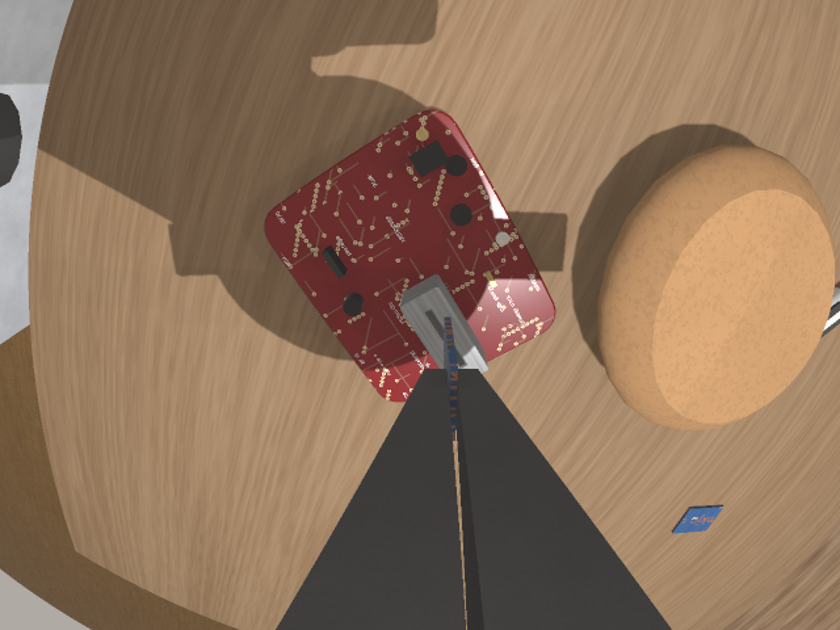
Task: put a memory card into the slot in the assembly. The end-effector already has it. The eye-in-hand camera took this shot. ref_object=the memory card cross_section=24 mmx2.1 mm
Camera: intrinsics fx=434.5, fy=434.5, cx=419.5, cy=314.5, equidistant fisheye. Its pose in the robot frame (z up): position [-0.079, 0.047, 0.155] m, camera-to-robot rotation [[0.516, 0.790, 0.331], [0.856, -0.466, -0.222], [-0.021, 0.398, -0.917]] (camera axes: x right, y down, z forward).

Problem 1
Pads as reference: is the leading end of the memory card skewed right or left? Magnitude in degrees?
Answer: left, 1°
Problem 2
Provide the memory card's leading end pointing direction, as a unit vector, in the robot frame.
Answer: [-0.04, 0.00, -1.00]
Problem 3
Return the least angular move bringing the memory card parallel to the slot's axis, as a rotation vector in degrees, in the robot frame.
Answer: [0, -2, 0]
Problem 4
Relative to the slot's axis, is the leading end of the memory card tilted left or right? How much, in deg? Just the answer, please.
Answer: left, 1°
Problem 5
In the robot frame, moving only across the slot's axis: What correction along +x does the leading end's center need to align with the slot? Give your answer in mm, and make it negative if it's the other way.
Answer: 0.0
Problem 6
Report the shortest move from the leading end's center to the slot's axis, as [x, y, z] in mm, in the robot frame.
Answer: [0.0, -0.1, 0.0]
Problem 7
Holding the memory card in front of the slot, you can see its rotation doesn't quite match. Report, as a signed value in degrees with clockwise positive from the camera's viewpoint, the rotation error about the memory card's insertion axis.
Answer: +30 degrees
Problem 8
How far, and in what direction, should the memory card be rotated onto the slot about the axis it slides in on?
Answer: 30 degrees counterclockwise
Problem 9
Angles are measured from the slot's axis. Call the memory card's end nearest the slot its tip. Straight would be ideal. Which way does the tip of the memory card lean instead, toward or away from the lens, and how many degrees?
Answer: Toward the lens, 2°
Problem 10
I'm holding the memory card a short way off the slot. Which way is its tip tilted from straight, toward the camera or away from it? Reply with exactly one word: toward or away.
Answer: toward
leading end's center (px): (446, 349)
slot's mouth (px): (445, 339)
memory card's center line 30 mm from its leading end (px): (452, 403)
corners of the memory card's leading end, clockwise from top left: (444, 316), (450, 316), (449, 379), (443, 379)
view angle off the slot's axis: 27°
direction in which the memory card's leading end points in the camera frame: [0.00, -0.43, 0.90]
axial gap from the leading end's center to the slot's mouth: 6.9 mm
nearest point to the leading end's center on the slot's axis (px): (446, 349)
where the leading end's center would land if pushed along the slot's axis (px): (446, 339)
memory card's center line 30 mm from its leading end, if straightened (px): (450, 400)
